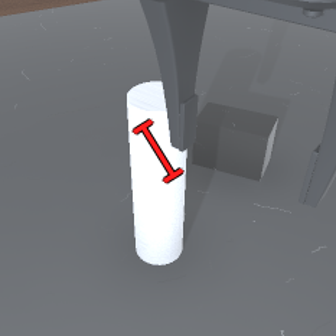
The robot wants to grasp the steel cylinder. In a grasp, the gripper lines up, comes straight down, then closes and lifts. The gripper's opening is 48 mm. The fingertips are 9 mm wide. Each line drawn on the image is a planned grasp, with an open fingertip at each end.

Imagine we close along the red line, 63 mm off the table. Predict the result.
A finger hits the steel cylinder on the way in.
